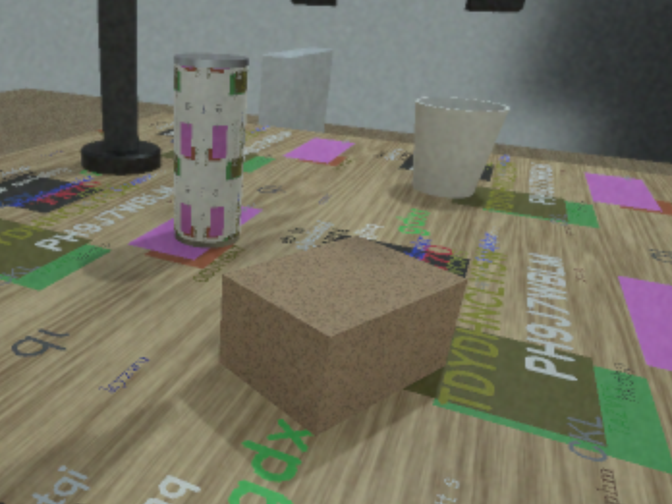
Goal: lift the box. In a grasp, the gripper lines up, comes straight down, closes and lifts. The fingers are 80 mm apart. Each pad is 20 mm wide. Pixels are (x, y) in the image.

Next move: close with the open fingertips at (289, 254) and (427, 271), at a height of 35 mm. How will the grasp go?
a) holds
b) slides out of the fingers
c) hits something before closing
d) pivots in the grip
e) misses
b
